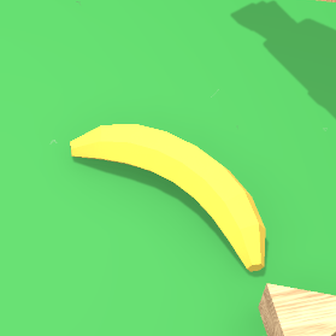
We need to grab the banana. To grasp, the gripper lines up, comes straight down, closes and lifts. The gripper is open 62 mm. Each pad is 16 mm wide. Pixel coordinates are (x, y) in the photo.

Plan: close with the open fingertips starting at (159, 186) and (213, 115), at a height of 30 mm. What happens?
The fingers miss it, and close on air.
